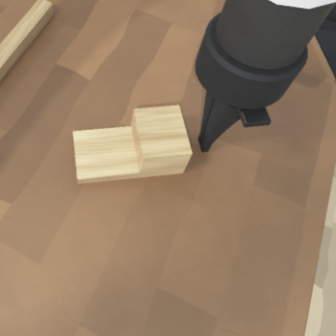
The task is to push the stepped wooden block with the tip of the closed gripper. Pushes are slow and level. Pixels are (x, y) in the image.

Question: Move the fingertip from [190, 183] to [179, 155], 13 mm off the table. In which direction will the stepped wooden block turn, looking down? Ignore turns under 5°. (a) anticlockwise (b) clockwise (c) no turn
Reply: a
